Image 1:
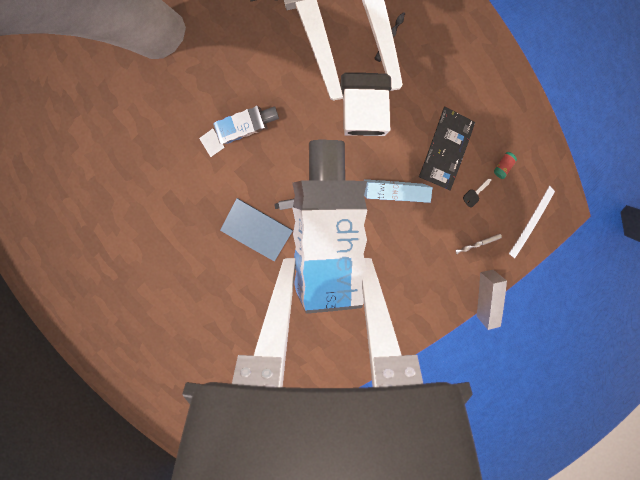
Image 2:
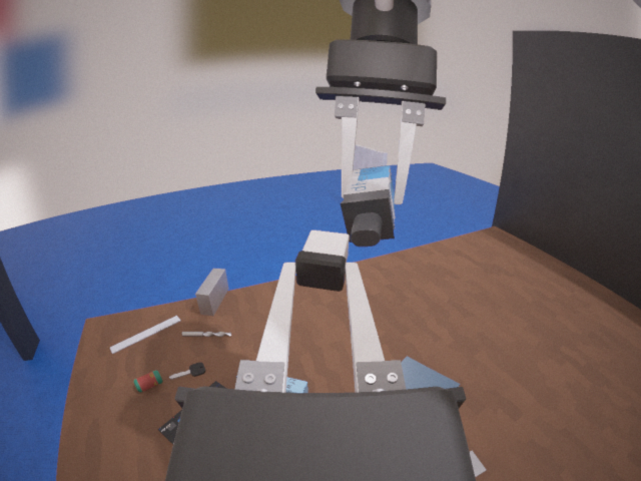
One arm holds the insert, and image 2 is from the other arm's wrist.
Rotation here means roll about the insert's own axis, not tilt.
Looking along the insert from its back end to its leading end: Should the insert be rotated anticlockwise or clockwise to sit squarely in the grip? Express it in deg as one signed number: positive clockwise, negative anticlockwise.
-14
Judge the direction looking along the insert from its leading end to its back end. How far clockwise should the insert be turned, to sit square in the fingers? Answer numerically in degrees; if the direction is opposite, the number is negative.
14
